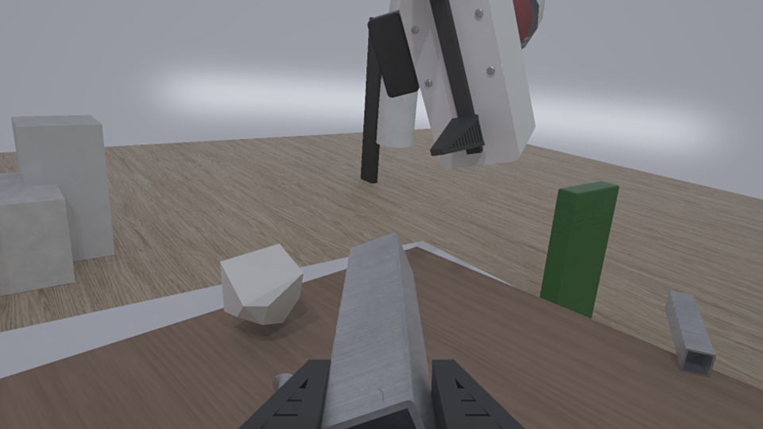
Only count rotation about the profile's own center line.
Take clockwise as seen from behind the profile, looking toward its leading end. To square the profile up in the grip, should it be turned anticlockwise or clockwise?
Clockwise
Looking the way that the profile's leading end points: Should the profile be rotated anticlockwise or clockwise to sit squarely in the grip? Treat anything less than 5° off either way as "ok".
Clockwise
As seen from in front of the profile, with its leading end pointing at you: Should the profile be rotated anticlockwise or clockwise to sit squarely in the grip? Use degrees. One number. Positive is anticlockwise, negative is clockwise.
21.0
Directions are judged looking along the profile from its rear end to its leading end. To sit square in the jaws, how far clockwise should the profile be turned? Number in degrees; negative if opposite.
21.0
